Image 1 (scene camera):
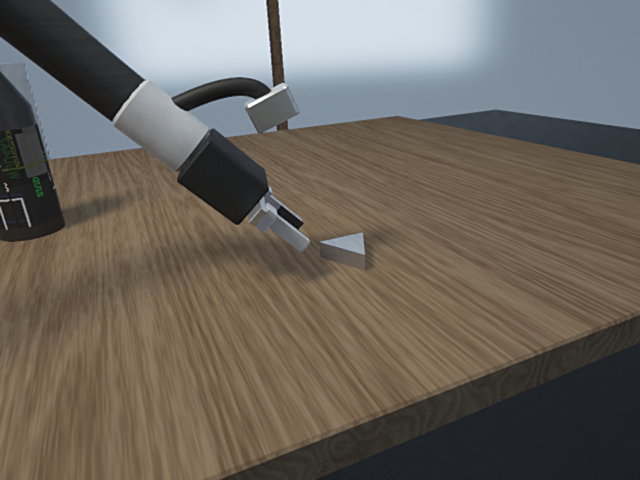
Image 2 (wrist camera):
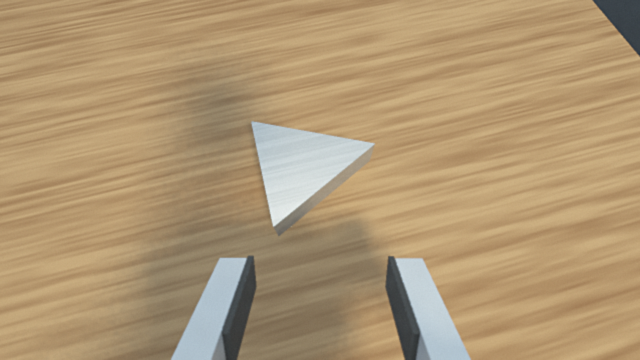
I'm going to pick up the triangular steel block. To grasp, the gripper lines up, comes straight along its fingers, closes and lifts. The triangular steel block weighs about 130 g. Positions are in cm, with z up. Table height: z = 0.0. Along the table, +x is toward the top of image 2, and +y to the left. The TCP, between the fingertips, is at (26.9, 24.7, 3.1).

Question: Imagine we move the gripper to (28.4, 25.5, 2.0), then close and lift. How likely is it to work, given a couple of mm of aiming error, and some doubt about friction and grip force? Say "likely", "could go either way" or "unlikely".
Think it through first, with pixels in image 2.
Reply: Open fingertips: (240, 229) and (352, 229)
Their height above the table: 2.0 cm
Way in: clear.
Between the pads: nothing. They close 0.5 cm short of it.
Answer: unlikely

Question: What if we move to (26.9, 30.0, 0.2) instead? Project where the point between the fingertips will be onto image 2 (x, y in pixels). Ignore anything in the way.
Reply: (178, 280)

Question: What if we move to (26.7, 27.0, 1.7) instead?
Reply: (250, 282)

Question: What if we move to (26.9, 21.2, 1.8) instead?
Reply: (428, 275)
